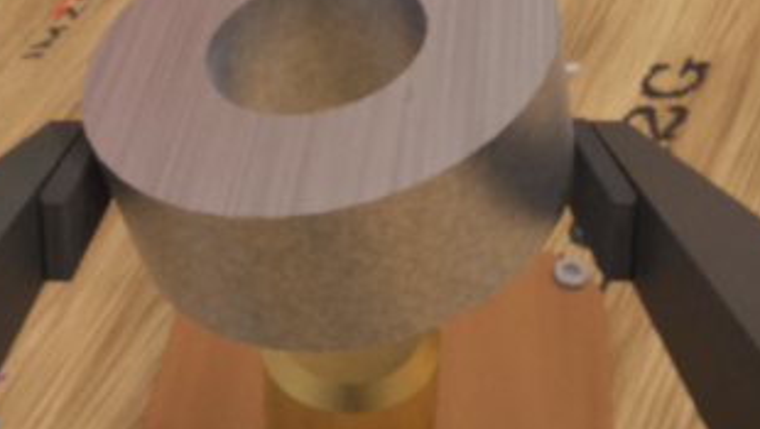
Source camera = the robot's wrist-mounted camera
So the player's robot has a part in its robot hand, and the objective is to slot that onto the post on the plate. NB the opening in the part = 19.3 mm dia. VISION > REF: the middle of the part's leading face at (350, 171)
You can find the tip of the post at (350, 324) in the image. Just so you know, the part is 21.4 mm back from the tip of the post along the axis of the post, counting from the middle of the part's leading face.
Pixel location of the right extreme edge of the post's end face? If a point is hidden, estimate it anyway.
(422, 325)
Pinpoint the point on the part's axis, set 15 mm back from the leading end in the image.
(317, 46)
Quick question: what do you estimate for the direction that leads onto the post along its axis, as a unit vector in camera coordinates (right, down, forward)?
[0.00, 0.81, 0.59]
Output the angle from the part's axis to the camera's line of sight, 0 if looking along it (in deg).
47.2°
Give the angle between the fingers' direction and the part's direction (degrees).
66.0°
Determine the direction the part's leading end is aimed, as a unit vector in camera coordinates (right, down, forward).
[0.20, 0.79, 0.59]
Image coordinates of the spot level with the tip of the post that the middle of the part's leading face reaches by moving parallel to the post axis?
(349, 324)
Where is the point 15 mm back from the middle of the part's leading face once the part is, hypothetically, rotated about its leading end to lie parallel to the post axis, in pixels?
(351, 42)
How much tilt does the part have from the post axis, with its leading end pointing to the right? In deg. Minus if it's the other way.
11.3
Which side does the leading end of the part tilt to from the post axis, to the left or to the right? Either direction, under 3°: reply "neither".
Right
